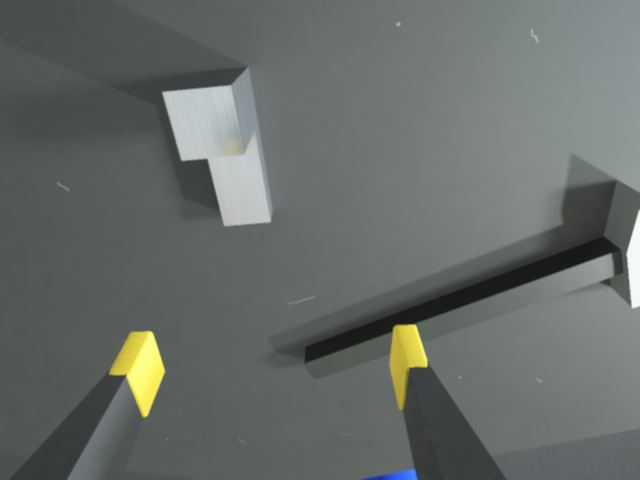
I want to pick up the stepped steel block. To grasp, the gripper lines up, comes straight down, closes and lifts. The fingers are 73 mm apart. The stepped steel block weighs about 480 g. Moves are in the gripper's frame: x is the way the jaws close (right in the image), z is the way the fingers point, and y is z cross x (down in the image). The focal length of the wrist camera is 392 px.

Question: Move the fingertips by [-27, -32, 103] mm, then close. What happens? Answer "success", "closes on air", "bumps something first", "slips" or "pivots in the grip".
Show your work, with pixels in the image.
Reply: Open fingertips: [157, 149] and [304, 147]
Their height above the table: 25 mm
Way in: clear.
The fingers overlap it by 27 mm from their tips.
Width at the pads: 27 mm
Once gripped, the pads press on it head-on.
Weight: about 480 g
Center of mass: [226, 136], 1 mm horizontally from the middle of where it's gripped
The pads can hold that.
Answer: success

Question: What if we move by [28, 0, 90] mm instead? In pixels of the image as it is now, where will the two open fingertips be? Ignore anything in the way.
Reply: [271, 215] and [414, 212]

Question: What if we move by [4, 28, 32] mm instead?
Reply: [208, 339] and [381, 335]
